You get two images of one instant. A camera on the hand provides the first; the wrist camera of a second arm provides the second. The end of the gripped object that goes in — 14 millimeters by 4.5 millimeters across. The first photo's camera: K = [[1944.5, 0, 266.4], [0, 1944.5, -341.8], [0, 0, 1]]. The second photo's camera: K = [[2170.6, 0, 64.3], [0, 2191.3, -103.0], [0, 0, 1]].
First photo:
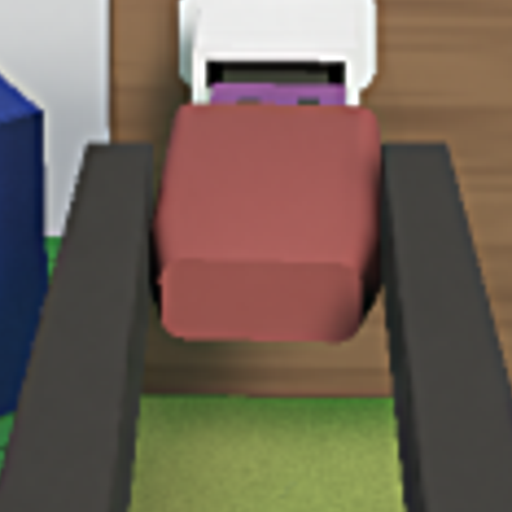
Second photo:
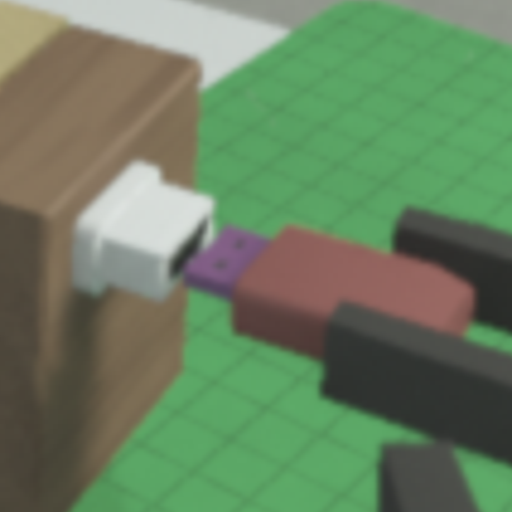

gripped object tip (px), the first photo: (280, 103)
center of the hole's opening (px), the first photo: (276, 82)
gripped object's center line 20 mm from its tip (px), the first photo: (271, 197)
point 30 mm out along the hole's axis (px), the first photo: (274, 236)
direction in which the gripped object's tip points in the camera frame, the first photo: [0.05, -0.22, 0.97]
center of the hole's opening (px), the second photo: (187, 249)
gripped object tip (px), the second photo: (203, 259)
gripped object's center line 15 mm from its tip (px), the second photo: (297, 288)
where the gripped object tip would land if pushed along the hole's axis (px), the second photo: (188, 254)
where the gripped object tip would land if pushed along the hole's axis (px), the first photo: (280, 92)

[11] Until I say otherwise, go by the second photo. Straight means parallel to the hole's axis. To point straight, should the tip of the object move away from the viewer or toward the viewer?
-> toward

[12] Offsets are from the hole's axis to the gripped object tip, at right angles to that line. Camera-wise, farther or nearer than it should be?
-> Farther

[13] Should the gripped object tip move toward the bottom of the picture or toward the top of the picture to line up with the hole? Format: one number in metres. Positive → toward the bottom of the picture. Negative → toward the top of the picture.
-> -0.001

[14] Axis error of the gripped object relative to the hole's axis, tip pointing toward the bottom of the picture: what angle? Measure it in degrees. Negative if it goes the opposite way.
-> 0

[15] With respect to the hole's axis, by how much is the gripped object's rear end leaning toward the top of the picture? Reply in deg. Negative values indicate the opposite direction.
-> 0
